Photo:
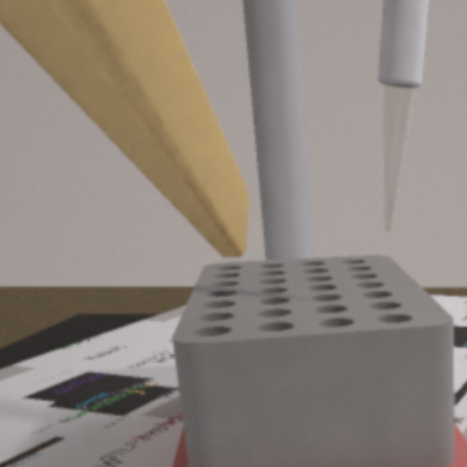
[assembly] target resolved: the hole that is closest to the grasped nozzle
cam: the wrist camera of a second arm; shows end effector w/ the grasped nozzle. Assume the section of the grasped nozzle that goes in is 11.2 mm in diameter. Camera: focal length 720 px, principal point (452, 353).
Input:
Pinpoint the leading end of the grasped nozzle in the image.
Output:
(387, 231)

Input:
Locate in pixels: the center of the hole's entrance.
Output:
(385, 305)

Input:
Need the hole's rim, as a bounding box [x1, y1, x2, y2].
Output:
[369, 302, 401, 309]

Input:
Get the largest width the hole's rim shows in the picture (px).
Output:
33 px

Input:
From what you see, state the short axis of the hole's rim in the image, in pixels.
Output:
7 px

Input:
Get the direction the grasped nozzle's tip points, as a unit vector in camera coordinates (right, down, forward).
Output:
[-0.10, 0.97, 0.24]

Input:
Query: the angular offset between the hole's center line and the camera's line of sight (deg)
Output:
76.9°

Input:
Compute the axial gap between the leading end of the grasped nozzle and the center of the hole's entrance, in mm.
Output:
26.6 mm

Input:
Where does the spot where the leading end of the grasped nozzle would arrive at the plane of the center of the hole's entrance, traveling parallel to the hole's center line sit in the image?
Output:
(390, 305)

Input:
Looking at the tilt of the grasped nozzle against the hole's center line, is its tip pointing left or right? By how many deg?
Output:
left, 6.6°

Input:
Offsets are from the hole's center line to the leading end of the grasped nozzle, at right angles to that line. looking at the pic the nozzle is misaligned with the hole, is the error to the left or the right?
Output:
to the right

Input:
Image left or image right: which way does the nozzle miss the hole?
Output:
Image right

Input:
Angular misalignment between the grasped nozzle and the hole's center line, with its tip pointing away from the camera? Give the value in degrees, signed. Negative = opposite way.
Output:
-2.7

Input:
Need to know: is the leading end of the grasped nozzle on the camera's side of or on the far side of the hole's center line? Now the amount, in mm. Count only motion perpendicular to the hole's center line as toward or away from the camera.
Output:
Unclear from this view: somewhere between 5.0 mm to the camera's side and 6.0 mm to the far side. I'd look again from closer, or from another side.
